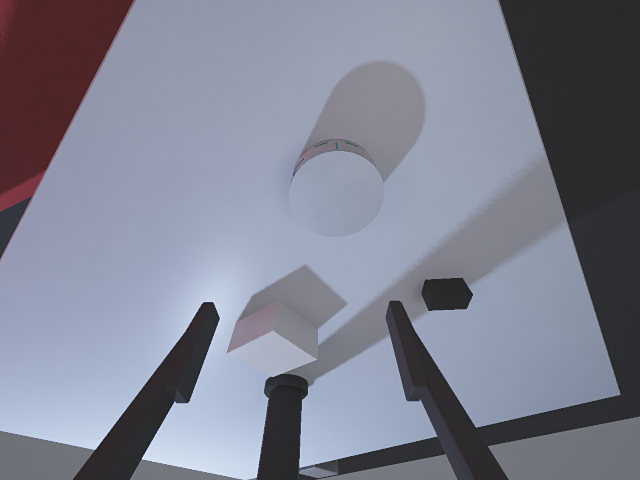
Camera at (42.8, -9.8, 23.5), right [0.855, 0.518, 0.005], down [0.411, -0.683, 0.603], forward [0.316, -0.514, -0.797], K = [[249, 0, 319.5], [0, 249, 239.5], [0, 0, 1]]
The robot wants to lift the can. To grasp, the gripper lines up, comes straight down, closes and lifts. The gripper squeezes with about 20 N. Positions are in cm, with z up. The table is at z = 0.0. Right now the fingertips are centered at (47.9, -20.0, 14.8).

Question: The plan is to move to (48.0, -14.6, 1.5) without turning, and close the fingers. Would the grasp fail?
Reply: Yes

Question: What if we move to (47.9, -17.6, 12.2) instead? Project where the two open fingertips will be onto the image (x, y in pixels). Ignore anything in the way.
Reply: (244, 251) and (404, 250)

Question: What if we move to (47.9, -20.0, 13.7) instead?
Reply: (223, 294) and (382, 293)
